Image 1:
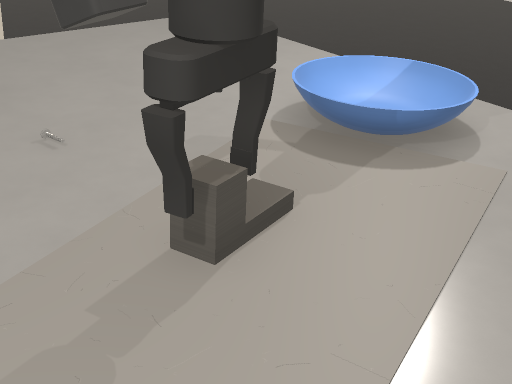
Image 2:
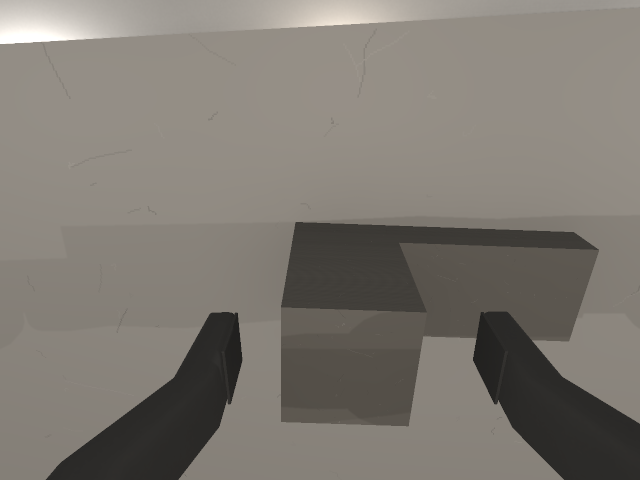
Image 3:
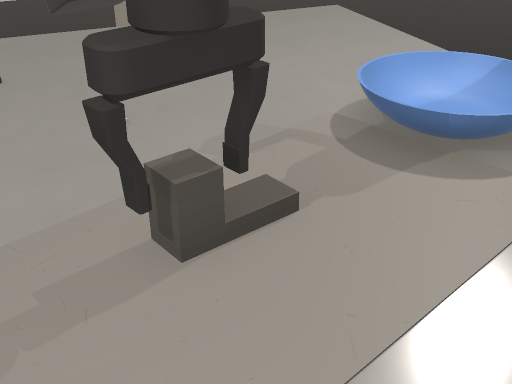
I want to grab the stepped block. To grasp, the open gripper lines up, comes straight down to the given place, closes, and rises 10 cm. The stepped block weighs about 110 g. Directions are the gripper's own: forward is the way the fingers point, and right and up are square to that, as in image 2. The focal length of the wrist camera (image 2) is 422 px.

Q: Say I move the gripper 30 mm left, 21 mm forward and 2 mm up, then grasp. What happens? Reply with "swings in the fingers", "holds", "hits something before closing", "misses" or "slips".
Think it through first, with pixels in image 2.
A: Open fingertips: (164, 296) and (370, 296)
Their height above the table: 21 mm
Way in: a finger hits the stepped block at (386, 342).
Answer: hits something before closing

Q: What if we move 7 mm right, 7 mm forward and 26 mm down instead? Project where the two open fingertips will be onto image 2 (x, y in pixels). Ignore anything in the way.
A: (271, 386) and (480, 386)

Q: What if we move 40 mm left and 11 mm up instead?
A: (103, 305) and (346, 304)

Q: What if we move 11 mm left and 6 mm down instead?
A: (207, 352) and (438, 352)

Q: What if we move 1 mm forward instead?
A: (240, 335) and (475, 334)

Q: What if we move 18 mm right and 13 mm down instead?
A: (301, 369) and (528, 369)
